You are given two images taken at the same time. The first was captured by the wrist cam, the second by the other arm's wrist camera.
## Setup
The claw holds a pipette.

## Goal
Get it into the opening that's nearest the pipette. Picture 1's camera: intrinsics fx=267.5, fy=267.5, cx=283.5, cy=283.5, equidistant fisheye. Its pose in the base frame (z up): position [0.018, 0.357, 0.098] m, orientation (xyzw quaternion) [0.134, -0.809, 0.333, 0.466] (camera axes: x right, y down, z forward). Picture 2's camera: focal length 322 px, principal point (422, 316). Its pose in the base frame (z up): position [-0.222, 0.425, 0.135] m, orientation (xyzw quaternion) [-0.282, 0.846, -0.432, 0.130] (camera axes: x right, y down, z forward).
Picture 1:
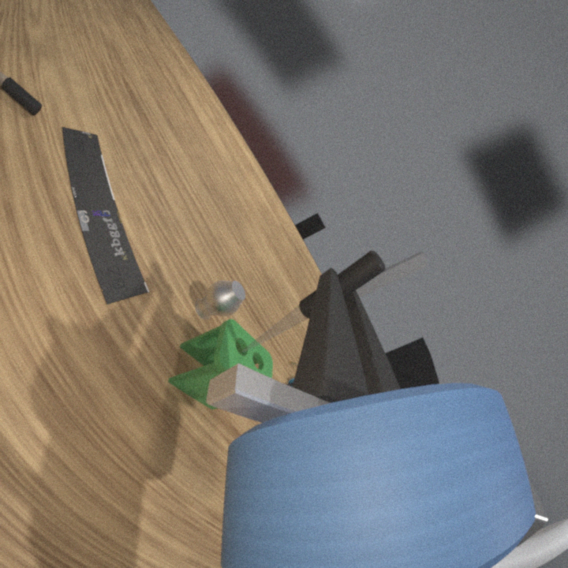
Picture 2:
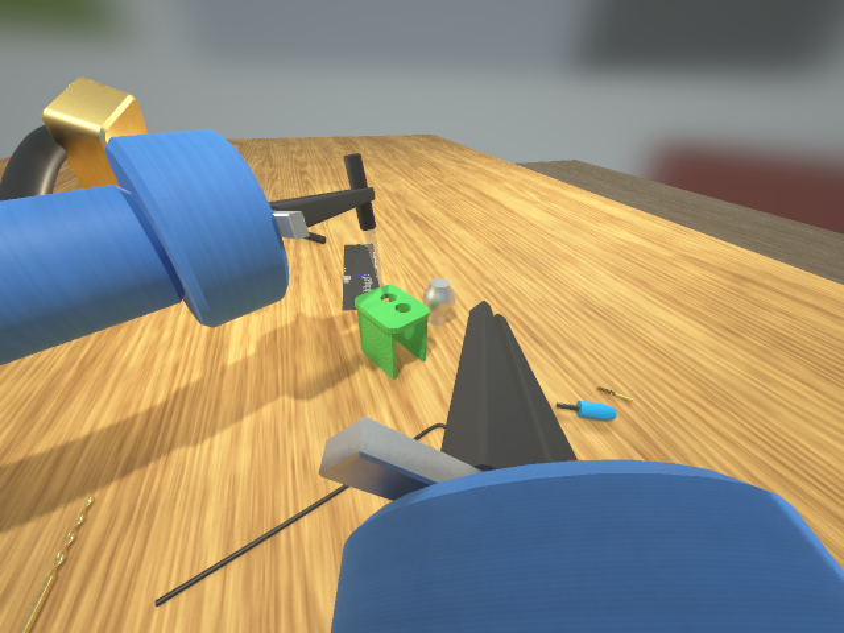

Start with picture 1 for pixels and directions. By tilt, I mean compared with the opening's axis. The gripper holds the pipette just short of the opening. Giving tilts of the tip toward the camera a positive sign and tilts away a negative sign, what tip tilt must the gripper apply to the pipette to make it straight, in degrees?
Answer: +10°

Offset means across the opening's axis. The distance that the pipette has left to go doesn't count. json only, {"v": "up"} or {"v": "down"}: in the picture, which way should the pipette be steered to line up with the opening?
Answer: {"v": "up"}

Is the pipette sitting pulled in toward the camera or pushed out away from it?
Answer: Pulled in toward the camera, 2.6 mm.

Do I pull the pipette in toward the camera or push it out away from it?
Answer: Push it out away from the camera, 2.6 mm.
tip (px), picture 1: (243, 351)
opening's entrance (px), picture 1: (241, 346)
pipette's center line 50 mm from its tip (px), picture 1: (307, 309)
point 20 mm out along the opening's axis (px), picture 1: (269, 335)
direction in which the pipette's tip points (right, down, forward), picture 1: [-0.70, 0.54, 0.48]
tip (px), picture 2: (384, 297)
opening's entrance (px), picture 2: (388, 297)
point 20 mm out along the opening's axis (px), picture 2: (387, 272)
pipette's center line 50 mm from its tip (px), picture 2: (368, 226)
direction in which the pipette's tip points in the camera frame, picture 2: [0.15, 0.88, 0.46]
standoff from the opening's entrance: 1.7 mm
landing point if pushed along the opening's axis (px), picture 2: (384, 299)
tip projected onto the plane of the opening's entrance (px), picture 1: (241, 351)

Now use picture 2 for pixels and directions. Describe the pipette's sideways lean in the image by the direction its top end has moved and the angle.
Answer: Left, 9°
